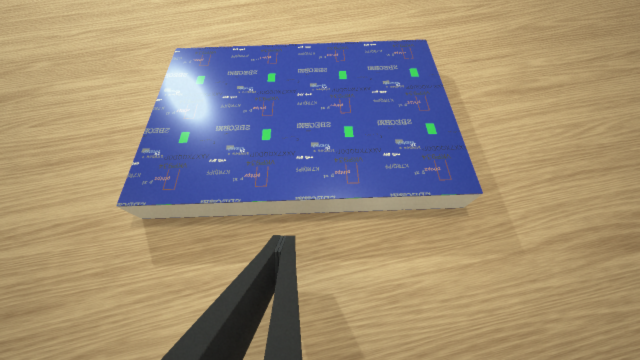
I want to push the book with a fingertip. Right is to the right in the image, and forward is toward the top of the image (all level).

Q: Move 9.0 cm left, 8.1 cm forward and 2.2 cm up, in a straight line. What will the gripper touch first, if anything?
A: The book

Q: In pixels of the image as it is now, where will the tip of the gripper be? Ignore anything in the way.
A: (148, 118)

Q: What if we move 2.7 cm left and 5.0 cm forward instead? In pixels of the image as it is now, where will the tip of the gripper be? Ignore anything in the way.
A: (249, 176)

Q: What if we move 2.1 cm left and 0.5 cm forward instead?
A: (248, 244)

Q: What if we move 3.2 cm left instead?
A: (229, 253)
